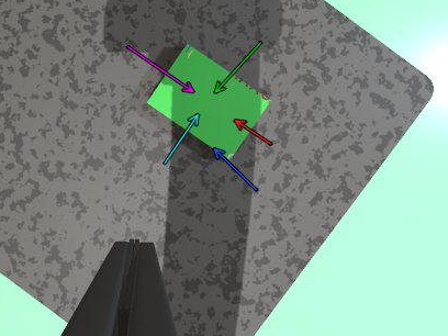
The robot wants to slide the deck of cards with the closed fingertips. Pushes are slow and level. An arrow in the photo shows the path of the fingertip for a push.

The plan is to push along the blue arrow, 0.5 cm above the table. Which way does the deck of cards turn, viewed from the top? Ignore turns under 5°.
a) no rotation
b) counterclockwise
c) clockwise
c
